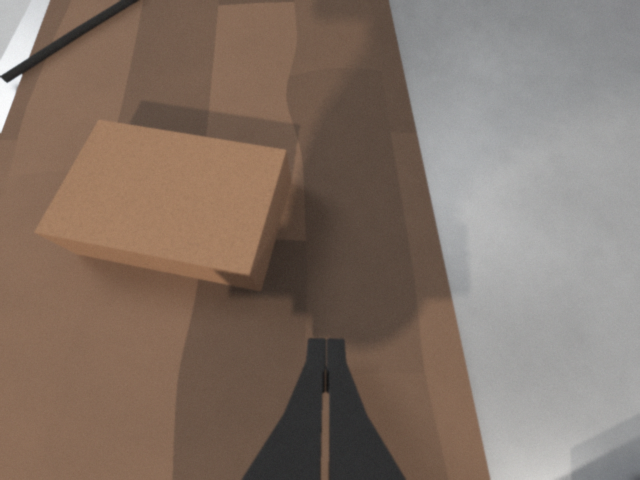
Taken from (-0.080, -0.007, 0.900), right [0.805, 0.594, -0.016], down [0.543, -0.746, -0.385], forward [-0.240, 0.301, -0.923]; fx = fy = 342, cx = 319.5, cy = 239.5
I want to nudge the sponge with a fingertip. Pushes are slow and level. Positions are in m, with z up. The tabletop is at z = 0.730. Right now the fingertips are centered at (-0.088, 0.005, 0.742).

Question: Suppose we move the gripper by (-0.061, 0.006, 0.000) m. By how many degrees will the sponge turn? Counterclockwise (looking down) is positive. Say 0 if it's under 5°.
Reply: 0

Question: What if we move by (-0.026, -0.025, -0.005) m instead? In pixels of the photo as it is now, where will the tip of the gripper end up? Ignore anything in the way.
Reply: (246, 361)

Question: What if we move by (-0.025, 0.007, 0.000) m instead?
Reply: (290, 302)

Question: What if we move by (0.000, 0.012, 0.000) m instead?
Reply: (341, 327)
